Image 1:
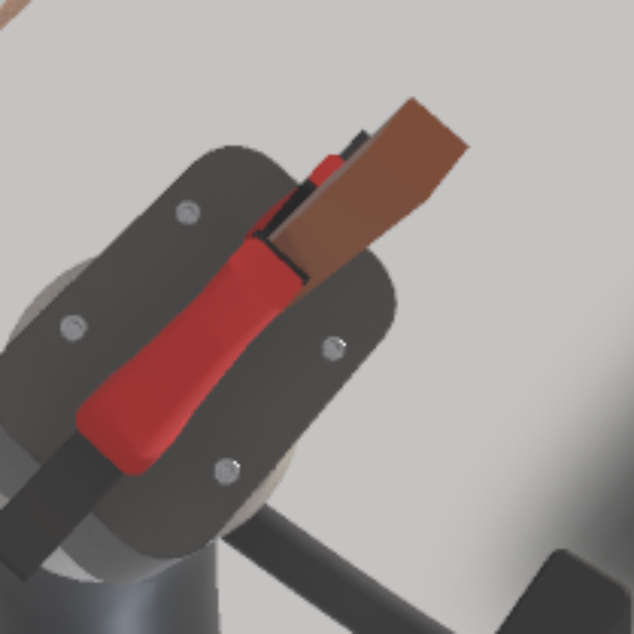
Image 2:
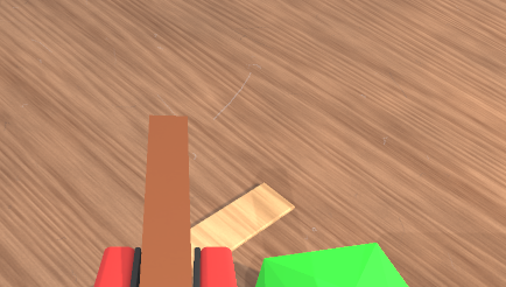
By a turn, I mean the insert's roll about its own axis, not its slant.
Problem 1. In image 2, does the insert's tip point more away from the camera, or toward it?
away
